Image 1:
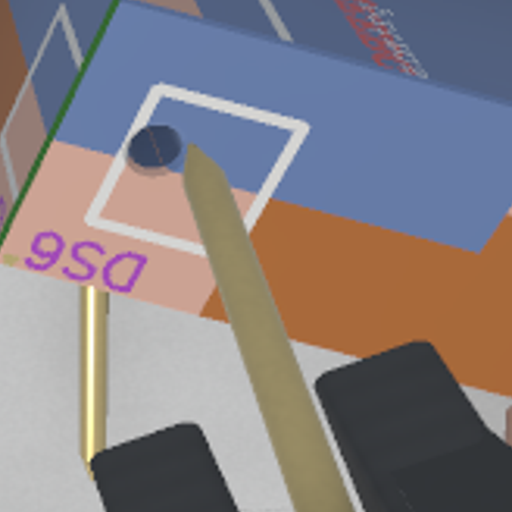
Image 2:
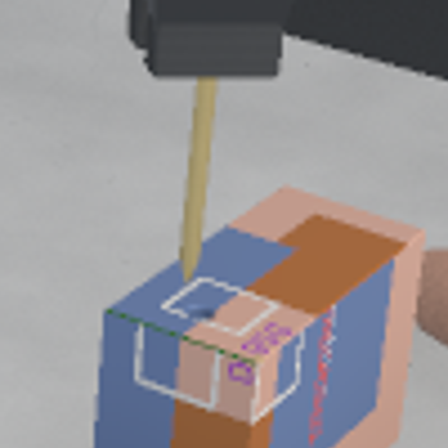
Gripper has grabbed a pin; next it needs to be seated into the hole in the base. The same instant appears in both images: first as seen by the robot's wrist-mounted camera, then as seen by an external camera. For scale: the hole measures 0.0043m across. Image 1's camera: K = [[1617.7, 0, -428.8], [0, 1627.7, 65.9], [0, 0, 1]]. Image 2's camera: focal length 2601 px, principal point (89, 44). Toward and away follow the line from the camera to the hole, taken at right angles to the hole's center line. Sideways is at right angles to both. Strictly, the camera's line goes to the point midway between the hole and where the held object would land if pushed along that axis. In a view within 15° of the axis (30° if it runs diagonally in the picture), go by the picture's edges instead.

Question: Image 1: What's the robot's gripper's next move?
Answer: Move the pin 2.6 mm left and 2.0 mm away from the camera. Then push it straight in.
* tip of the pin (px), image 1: (191, 144)
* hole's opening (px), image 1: (156, 150)
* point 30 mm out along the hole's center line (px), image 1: (251, 396)
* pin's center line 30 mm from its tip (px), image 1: (285, 404)
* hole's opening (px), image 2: (200, 312)
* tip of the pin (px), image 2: (186, 283)
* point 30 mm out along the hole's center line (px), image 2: (217, 138)
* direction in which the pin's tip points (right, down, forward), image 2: [-0.07, 0.91, 0.40]
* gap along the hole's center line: 3.7 mm
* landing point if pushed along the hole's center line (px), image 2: (185, 304)
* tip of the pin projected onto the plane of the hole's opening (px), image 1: (180, 120)

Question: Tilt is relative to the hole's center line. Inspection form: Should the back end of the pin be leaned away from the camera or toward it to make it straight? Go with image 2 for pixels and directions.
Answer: The back end should be leaned 2° away from the camera.

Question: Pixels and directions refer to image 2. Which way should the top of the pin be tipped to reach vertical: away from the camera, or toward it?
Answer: away
